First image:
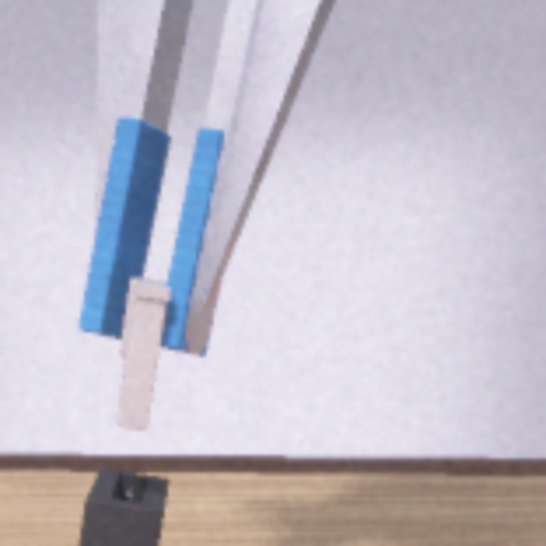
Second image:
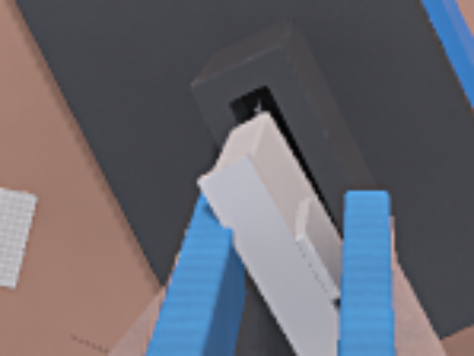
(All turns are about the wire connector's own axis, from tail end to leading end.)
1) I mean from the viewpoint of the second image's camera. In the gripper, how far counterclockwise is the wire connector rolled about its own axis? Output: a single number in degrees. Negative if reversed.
29
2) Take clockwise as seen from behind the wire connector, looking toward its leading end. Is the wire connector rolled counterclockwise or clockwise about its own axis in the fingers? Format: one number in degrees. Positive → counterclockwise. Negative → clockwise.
29
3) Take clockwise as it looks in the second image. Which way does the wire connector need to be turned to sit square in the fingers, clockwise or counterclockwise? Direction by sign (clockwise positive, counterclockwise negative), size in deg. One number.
29
